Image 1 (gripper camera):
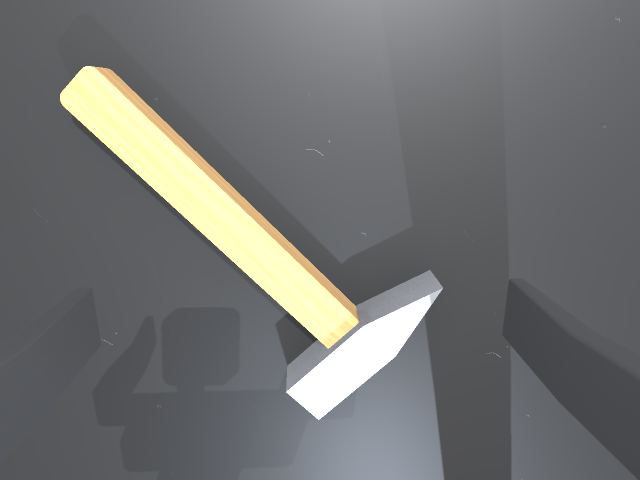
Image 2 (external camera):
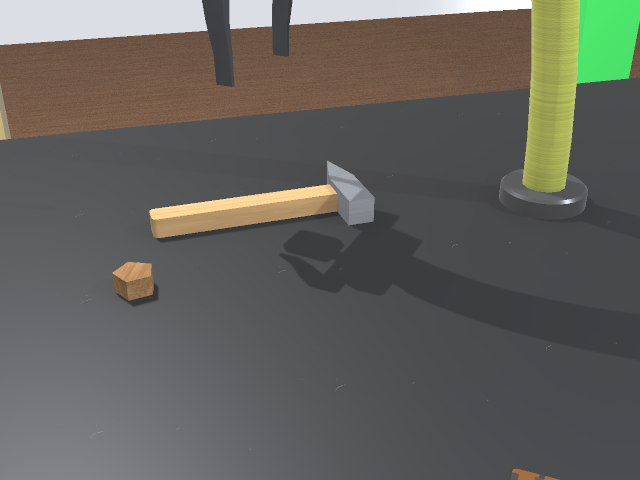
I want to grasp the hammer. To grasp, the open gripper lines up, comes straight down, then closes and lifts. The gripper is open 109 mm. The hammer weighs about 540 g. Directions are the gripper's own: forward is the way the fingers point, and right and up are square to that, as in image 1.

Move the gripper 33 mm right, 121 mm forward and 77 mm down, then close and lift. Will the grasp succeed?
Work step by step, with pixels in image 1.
Open fingertips: (267, 341) and (459, 336)
Their height above the table: 23 mm
Way in: clear.
The fingers overlap it by 4 mm from their tips.
Width at the pads: 47 mm
Once gripped, the pads press on it about 10° from head-on.
Weight: about 540 g
Center of mass: (341, 335), 18 mm horizontally from the middle of where it's gripped
The pads can hold that.
Answer: Yes.

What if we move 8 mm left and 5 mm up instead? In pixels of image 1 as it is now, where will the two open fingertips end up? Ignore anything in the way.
(62, 300) and (478, 291)

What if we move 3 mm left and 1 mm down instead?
(85, 322) and (493, 313)
